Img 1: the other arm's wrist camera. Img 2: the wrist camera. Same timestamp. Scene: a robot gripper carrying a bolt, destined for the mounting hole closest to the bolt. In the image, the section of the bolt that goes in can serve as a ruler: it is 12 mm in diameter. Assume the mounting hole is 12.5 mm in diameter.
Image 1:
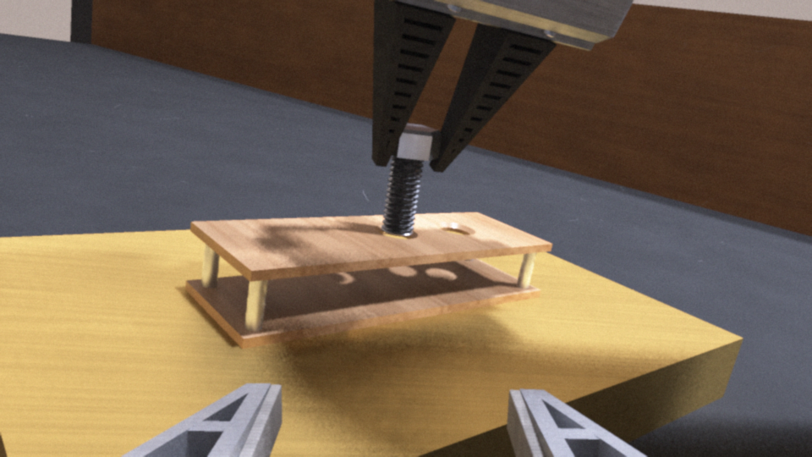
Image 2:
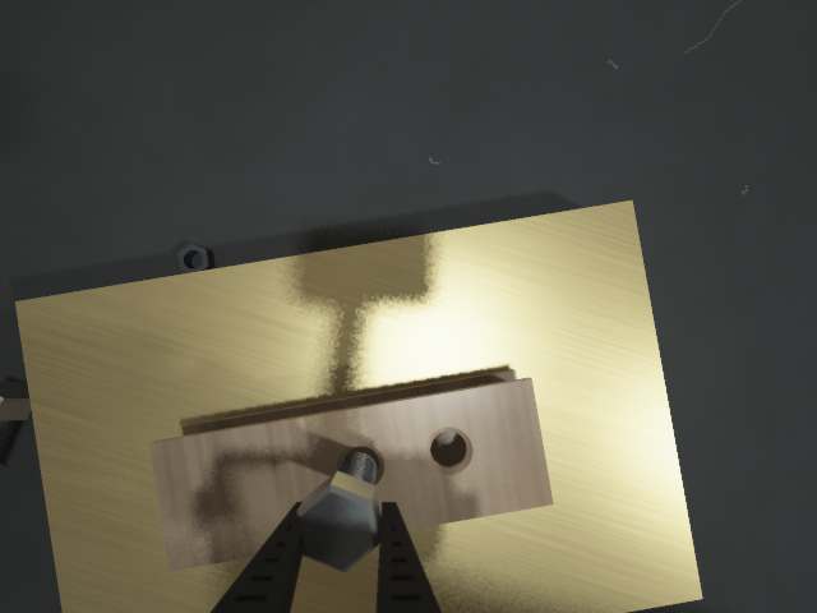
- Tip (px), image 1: [397, 231]
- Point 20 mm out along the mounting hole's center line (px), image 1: [405, 178]
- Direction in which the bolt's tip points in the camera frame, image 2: [0.02, 0.02, 1.00]
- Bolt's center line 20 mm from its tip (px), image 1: [405, 177]
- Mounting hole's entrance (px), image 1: [396, 231]
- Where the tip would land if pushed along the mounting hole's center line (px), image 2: [359, 469]
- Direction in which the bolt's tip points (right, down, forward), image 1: [-0.14, 0.95, 0.28]
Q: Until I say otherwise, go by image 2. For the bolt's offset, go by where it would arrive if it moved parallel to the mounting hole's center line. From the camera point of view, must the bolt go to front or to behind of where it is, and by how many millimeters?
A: To front, 1.0 mm
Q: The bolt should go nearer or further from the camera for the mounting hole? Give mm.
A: Nearer, 1.0 mm.
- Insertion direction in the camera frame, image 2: [-0.01, 0.02, 1.00]
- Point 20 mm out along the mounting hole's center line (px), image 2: [353, 493]
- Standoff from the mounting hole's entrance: 0.3 mm
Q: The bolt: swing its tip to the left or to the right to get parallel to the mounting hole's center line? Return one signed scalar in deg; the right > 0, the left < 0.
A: -2
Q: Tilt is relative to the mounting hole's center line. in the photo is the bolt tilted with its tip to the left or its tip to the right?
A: right
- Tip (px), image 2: [359, 469]
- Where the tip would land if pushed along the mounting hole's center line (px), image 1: [396, 232]
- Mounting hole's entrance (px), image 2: [360, 466]
